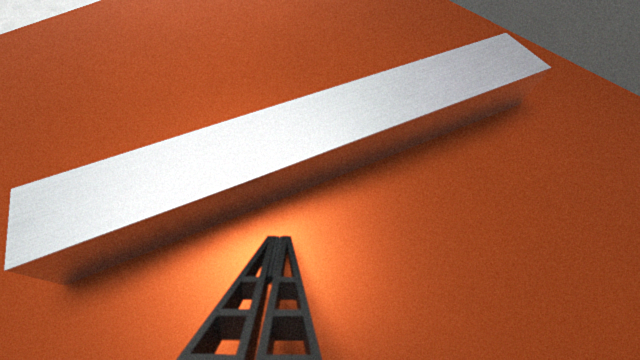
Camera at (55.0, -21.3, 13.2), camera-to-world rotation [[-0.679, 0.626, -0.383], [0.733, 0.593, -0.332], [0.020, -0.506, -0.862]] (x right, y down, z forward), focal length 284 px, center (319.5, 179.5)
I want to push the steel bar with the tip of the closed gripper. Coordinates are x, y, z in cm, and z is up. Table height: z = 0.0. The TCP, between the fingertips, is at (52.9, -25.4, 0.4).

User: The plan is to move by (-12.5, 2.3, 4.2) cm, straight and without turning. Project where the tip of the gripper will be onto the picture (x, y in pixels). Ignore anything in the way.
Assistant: (494, 58)

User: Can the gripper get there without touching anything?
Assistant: Yes
